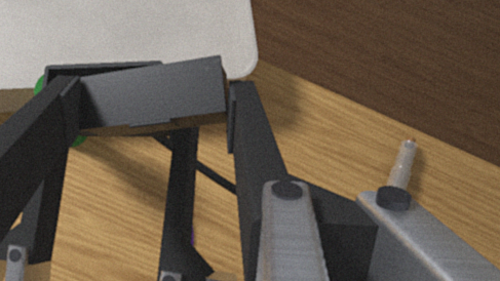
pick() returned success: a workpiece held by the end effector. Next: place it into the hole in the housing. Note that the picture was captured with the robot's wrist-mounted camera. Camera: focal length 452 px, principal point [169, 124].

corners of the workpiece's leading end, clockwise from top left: [104, 92], [226, 74], [231, 122], [106, 137]
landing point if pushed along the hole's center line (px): [169, 111]
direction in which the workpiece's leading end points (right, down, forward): [0.27, 0.17, 0.95]
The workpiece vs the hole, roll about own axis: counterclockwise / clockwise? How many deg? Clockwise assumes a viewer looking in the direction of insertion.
counterclockwise, 7.0 degrees
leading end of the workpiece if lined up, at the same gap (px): [92, 83]
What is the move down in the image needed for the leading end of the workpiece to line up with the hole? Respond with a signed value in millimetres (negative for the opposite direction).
-10
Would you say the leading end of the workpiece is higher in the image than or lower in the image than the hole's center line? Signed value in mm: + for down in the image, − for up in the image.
10
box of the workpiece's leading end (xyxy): [104, 74, 231, 137]
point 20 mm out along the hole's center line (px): [71, 65]
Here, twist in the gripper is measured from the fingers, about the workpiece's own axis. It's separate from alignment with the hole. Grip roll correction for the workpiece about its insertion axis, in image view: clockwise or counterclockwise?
clockwise
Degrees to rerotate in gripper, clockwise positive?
+7.2°
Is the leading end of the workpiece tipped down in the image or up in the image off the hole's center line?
up
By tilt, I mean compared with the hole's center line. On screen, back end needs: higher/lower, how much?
Higher, 4.6°
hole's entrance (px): [99, 88]
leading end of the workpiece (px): [165, 106]
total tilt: 4.7 degrees
